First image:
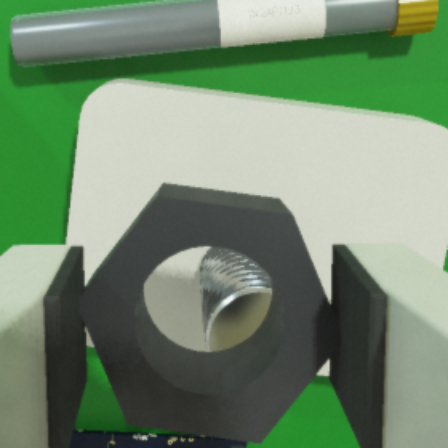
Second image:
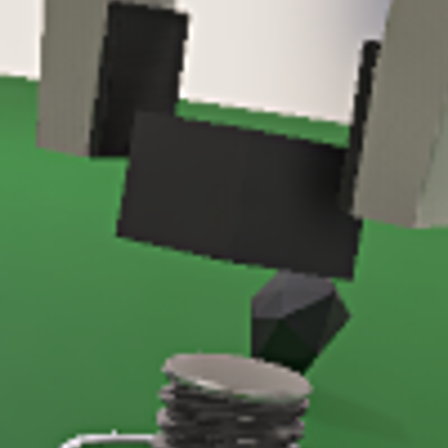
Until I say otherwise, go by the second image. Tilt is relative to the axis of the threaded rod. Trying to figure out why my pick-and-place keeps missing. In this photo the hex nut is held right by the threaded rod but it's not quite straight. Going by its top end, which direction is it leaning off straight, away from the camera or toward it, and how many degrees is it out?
Away from the camera, 6°

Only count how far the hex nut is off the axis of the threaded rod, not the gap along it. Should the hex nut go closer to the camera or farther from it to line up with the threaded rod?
Closer

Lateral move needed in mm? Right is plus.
2.8 mm
